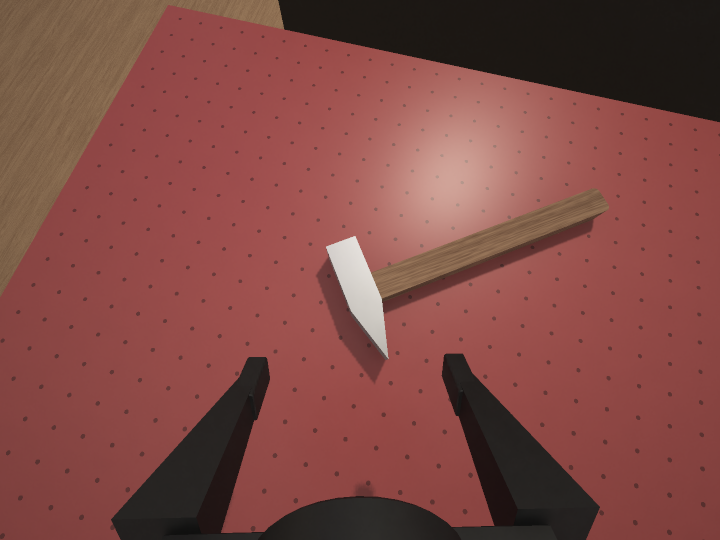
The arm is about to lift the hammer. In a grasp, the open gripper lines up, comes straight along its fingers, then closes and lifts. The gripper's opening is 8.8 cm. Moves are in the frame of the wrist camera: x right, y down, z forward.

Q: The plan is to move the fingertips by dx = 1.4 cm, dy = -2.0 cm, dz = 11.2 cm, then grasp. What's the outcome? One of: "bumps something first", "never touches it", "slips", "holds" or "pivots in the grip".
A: holds
